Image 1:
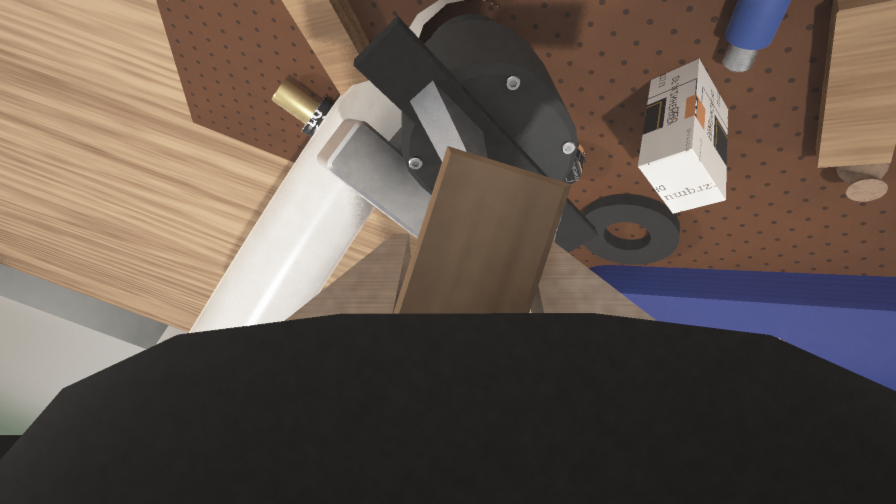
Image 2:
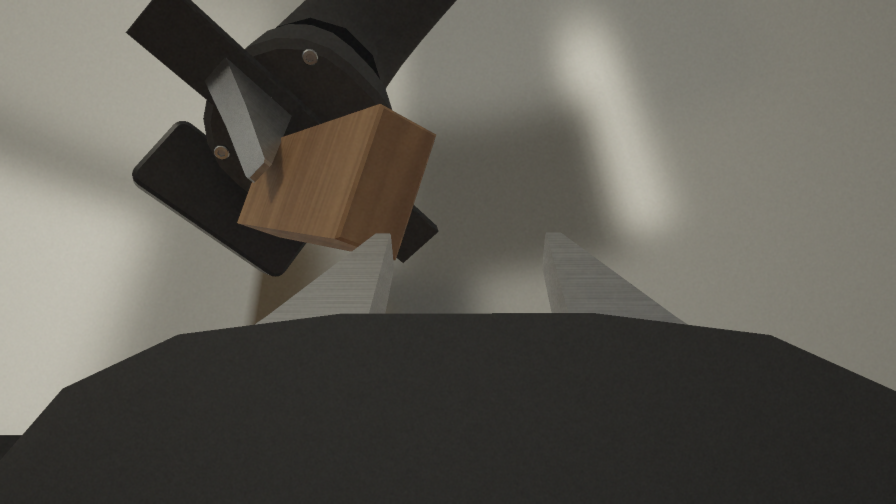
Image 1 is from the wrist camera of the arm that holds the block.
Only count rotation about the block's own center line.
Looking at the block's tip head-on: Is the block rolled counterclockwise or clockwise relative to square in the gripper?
Counterclockwise
